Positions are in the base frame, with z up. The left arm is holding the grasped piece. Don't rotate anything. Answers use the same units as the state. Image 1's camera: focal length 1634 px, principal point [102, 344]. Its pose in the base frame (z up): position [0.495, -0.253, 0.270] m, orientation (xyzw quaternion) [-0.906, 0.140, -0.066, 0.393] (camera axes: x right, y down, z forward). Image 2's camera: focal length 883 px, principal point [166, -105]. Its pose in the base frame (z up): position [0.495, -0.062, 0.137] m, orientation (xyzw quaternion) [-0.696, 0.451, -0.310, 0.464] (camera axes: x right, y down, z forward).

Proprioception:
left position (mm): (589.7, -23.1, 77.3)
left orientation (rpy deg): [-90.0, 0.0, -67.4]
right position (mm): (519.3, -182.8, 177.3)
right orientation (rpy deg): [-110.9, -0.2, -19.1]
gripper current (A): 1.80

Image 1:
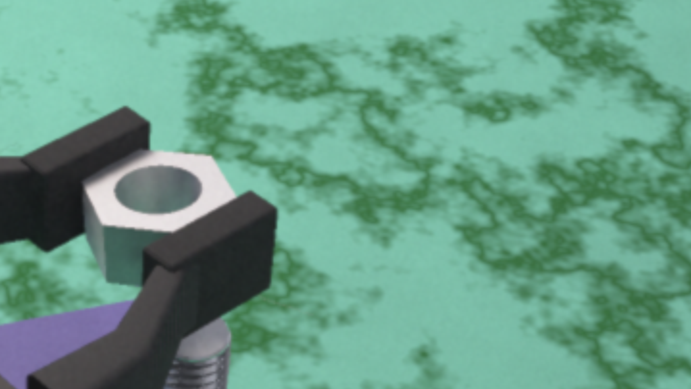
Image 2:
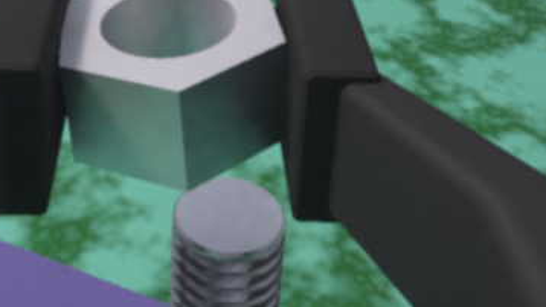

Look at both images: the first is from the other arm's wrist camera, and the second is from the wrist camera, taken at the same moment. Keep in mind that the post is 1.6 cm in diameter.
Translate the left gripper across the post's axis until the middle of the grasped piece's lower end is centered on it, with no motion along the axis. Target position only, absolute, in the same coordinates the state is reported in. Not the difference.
(594.8, -29.1, 77.3)
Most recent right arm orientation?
[-110.9, -0.2, -19.1]
